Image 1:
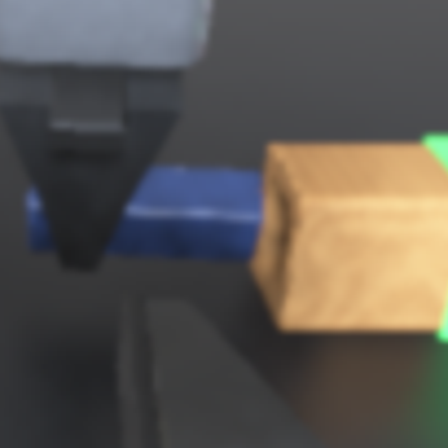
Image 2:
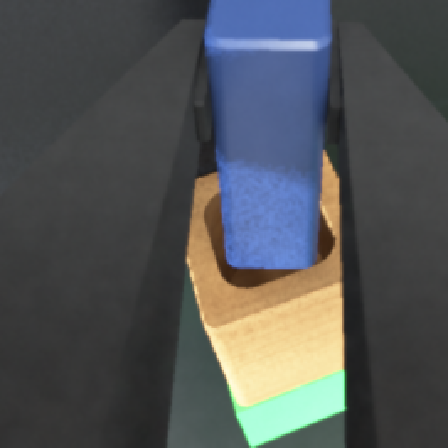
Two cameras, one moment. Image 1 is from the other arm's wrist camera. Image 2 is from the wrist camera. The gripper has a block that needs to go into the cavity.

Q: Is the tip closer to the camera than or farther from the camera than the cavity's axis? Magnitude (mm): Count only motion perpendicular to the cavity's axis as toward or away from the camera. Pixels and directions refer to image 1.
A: Closer, 2.0 mm

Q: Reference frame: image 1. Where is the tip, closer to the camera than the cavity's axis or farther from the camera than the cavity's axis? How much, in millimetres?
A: Closer, 2.0 mm

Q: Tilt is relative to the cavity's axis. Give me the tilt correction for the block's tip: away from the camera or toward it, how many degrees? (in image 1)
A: Away from the camera, 6°

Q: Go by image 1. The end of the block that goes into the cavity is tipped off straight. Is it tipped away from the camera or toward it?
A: toward

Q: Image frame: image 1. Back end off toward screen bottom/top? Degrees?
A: Toward screen top, 3°

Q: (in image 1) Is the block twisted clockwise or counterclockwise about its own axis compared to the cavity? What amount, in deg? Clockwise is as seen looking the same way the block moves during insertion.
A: Clockwise, 20°

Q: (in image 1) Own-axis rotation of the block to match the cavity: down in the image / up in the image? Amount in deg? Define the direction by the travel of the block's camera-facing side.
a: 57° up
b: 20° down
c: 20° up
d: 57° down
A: c
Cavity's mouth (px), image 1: [274, 235]
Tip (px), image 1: [257, 217]
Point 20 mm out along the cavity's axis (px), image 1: [191, 235]
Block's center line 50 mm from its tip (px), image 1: [44, 207]
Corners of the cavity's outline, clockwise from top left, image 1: [270, 169], [293, 211], [279, 303], [257, 257]
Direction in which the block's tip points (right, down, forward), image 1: [1.00, 0.06, -0.06]
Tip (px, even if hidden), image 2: [272, 231]
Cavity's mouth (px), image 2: [268, 225]
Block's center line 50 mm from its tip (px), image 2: [269, 23]
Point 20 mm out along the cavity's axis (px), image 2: [254, 163]
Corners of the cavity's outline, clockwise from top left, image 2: [197, 198], [304, 162], [345, 254], [226, 297]
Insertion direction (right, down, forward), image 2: [0.10, 0.70, 0.71]
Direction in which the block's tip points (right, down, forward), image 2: [-0.01, 0.74, 0.68]
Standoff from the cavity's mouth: 4.8 mm
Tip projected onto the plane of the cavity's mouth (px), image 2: [275, 244]
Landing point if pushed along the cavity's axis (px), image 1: [277, 217]
